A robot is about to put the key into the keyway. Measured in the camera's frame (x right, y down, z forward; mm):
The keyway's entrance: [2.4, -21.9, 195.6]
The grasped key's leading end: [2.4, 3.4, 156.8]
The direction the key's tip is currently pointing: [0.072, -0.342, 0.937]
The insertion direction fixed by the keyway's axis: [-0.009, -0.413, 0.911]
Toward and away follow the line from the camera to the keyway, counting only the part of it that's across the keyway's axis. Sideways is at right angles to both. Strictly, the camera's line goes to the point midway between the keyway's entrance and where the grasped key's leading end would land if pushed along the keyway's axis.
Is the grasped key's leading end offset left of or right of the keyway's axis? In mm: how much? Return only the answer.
Left, 1 mm
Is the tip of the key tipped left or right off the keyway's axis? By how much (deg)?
Right, 4.4°
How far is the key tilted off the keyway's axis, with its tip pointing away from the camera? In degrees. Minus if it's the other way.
+4.6
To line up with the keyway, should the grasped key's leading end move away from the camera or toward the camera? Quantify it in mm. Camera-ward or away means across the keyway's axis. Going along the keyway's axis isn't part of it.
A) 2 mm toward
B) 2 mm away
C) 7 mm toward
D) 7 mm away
C
